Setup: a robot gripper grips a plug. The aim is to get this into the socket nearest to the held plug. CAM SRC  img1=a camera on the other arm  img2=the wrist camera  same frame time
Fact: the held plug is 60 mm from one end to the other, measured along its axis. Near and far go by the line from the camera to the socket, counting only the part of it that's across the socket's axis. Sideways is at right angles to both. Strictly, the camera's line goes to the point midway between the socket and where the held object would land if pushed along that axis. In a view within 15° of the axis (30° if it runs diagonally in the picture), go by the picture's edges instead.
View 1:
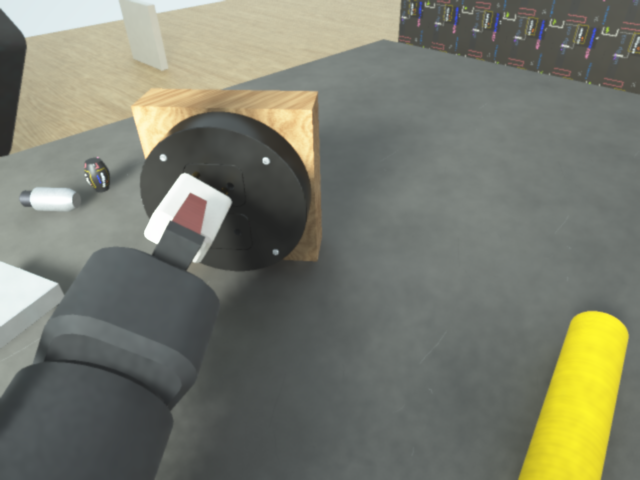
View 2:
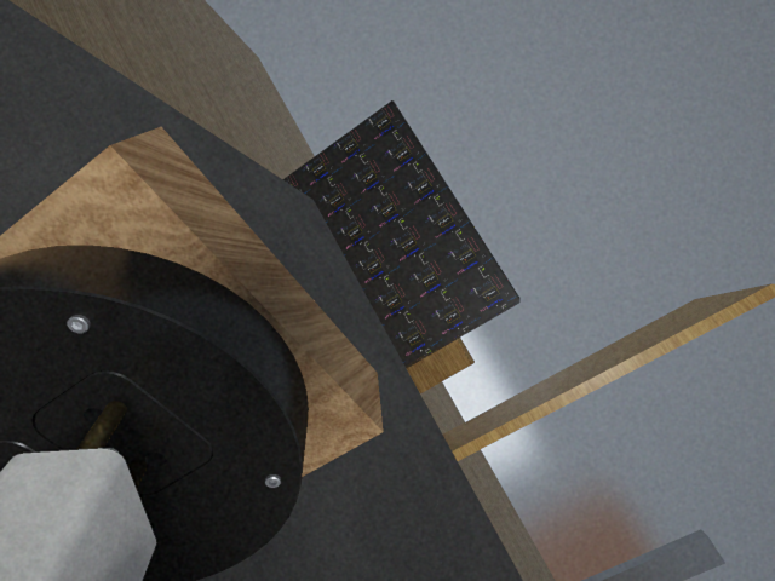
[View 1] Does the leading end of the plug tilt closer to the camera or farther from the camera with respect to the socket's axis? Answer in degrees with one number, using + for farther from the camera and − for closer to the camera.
0
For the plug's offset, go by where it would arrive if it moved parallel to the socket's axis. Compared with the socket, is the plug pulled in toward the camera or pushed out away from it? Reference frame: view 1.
Pulled in
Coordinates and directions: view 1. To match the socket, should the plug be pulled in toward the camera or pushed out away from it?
Pushed out
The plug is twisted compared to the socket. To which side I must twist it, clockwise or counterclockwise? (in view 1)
Counterclockwise
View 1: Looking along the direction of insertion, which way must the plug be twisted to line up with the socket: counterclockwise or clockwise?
counterclockwise
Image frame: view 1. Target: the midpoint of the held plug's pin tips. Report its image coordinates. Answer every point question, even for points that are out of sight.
(211, 182)
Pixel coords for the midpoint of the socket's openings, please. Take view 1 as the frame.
(215, 185)
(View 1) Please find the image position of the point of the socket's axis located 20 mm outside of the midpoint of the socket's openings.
(205, 202)
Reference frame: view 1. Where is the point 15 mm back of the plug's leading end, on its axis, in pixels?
(203, 194)
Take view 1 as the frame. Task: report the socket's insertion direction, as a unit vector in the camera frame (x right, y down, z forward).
[0.11, -0.61, 0.79]
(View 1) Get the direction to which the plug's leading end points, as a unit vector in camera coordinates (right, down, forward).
[0.11, -0.61, 0.79]
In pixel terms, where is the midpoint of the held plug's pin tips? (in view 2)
(129, 436)
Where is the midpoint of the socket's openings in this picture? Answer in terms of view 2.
(126, 438)
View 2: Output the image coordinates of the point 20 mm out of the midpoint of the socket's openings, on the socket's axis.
(85, 510)
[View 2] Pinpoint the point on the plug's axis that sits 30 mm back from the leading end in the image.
(58, 559)
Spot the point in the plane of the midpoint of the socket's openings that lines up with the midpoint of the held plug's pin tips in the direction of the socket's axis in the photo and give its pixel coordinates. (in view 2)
(133, 429)
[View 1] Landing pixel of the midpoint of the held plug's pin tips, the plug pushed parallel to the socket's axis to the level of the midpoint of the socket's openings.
(212, 180)
